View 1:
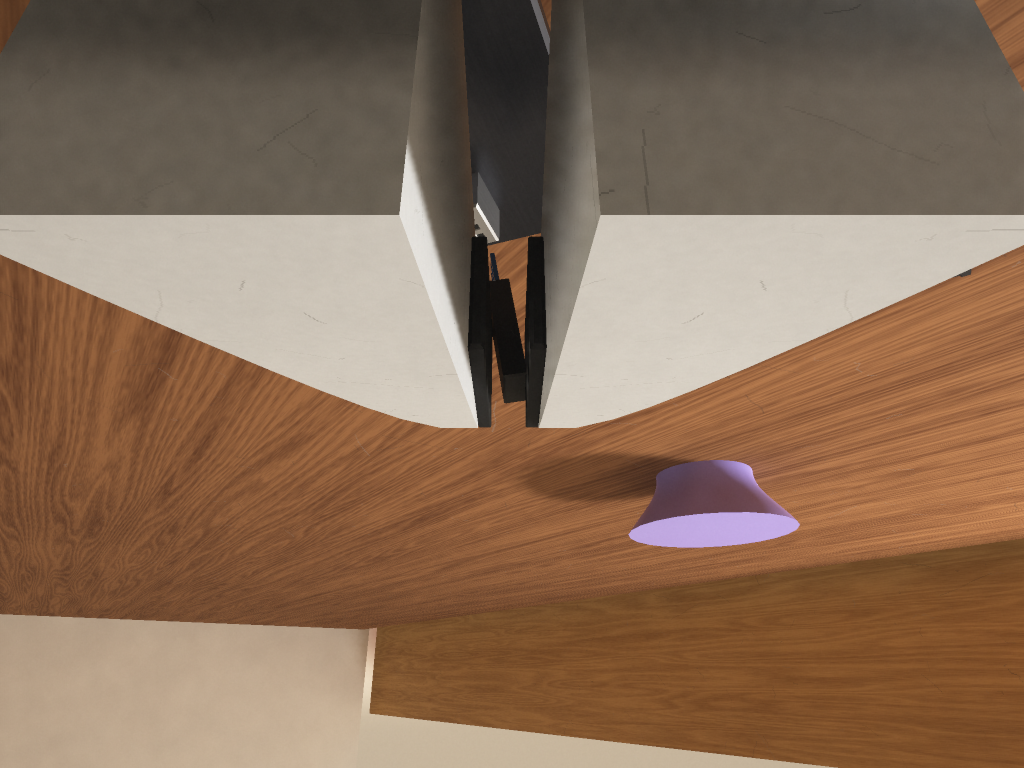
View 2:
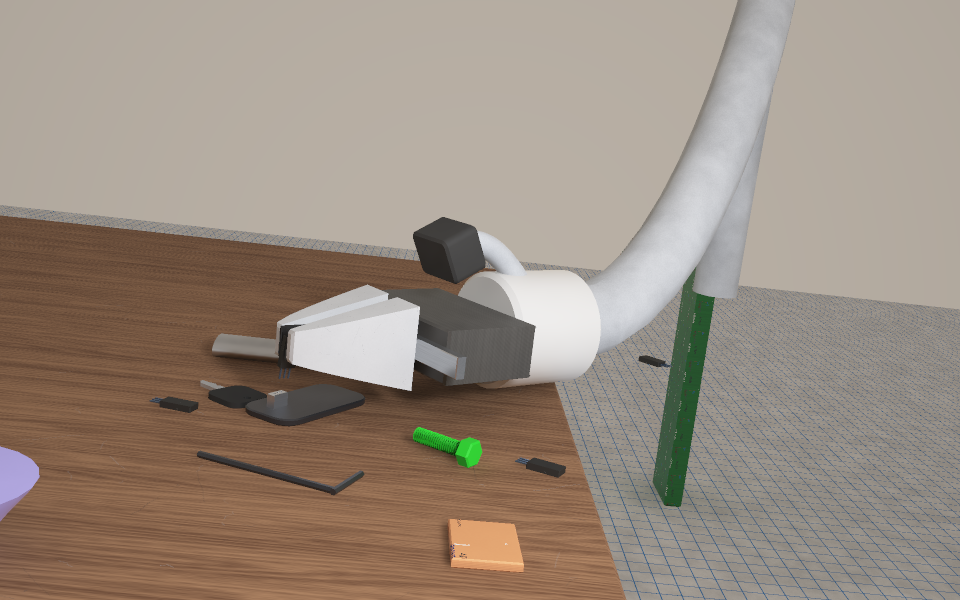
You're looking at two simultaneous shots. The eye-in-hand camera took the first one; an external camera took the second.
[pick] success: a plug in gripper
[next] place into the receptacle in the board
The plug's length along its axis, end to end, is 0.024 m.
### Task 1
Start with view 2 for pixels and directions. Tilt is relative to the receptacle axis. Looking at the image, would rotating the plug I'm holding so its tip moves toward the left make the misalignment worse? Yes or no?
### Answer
Yes
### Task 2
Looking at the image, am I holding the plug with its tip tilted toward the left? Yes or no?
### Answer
Yes
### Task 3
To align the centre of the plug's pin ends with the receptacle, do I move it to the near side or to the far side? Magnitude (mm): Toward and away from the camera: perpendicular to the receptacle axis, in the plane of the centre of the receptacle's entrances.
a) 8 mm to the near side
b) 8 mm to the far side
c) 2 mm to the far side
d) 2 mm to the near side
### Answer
c
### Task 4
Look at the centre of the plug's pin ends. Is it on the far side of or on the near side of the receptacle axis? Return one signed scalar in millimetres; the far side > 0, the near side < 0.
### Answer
-2
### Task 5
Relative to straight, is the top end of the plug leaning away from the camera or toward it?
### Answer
It leans 6.6 degrees toward the camera.
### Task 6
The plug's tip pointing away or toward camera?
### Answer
away
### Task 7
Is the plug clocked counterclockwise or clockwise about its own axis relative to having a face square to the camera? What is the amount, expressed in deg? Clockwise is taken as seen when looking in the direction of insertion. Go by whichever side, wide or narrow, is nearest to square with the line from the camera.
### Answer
Hard to tell from this view: probably between 5.0° clockwise and 36.0° counterclockwise. A closer look or another angle would help.
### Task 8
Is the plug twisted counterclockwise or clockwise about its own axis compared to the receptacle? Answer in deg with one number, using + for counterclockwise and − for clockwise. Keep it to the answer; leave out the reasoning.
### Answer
-20.2
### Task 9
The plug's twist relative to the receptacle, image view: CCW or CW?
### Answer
CW
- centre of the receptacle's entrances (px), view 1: [475, 227]
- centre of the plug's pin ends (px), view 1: [492, 264]
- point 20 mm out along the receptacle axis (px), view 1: [471, 324]
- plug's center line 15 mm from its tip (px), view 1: [506, 338]
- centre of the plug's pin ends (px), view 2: [283, 378]
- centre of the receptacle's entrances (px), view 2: [277, 392]
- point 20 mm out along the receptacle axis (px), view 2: [280, 356]
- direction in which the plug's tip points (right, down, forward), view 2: [-0.24, 0.93, 0.29]
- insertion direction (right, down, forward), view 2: [-0.11, 0.97, 0.20]
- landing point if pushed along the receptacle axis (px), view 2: [282, 394]
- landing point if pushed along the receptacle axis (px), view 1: [493, 224]
